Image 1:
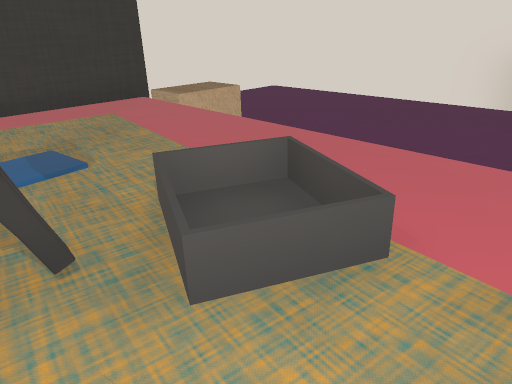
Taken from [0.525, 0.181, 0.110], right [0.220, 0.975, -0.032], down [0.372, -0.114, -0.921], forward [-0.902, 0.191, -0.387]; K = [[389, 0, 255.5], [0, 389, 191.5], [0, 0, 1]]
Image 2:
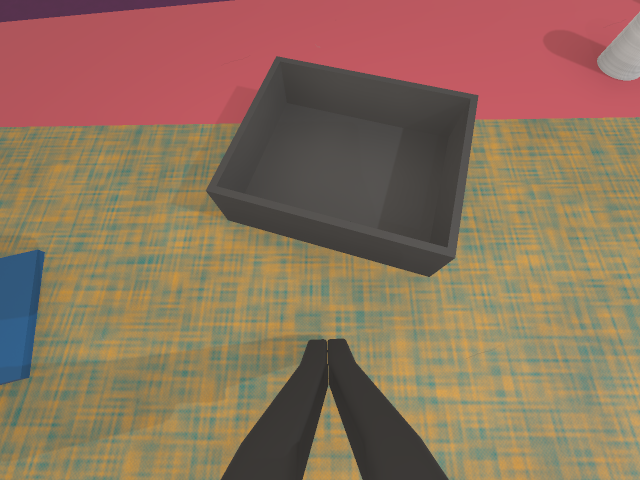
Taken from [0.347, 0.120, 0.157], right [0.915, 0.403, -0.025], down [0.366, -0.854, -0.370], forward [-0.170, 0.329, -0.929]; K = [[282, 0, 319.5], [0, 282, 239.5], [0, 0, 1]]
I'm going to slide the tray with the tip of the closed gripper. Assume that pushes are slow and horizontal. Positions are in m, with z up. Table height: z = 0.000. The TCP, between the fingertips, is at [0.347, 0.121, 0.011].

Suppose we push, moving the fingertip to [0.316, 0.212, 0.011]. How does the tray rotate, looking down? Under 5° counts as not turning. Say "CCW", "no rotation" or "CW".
no rotation
